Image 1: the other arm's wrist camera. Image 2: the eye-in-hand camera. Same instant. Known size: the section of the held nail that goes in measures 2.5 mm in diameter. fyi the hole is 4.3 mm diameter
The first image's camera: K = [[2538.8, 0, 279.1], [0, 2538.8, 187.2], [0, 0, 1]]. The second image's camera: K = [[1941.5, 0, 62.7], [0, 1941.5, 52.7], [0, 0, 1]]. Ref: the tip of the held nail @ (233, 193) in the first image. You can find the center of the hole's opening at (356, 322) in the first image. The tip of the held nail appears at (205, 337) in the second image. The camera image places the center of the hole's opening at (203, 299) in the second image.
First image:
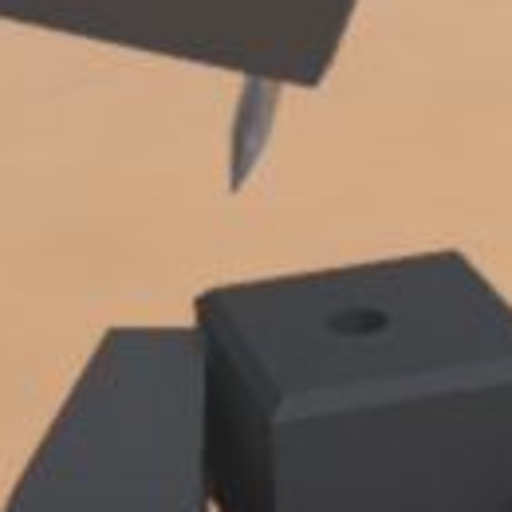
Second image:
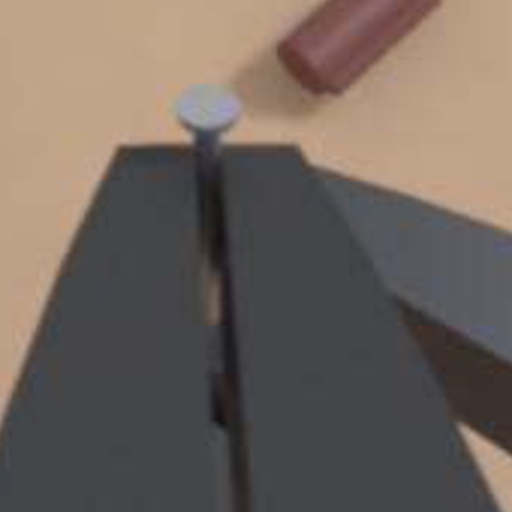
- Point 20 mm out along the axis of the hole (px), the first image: (341, 28)
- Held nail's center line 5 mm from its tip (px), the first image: (254, 116)
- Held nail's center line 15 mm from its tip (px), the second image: (206, 227)
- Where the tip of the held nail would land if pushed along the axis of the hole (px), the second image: (202, 375)
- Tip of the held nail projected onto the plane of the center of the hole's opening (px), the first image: (244, 352)

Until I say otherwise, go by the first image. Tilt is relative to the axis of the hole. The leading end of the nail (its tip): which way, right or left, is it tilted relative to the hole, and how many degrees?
Left, 18°

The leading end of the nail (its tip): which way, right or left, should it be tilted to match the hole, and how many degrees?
Right, 18°

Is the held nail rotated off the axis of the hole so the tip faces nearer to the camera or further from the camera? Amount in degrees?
Nearer, 11°

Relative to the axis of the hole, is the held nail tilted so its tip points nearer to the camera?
Yes

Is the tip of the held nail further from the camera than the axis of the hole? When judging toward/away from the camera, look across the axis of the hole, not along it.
No

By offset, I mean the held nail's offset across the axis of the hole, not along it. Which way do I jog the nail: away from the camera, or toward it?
away

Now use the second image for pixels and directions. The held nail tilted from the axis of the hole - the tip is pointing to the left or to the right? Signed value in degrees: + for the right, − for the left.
3

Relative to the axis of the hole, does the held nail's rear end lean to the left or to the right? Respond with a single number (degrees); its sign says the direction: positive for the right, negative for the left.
-3
